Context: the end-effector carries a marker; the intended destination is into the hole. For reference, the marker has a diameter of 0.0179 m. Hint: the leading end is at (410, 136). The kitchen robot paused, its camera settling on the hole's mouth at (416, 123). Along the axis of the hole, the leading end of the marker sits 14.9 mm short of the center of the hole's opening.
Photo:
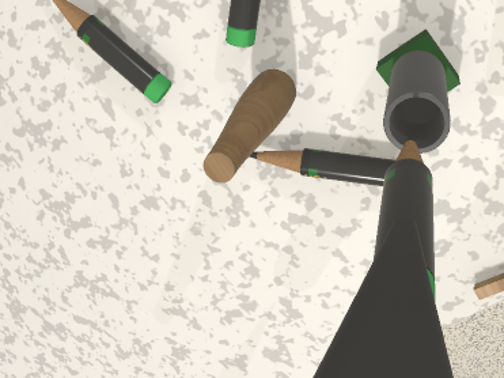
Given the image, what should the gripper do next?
It's lined up and straight, so slide it straight in.
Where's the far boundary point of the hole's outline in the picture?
(415, 148)
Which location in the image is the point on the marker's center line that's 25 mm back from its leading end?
(409, 161)
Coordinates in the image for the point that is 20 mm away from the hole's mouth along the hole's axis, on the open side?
(416, 141)
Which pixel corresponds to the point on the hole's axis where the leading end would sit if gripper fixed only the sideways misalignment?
(416, 136)
